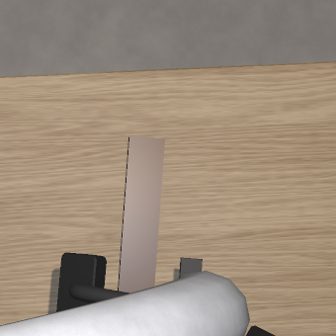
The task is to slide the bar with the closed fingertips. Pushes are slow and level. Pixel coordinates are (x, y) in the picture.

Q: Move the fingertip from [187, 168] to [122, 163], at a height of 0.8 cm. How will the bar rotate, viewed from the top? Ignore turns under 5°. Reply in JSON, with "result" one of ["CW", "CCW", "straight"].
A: {"result": "CCW"}
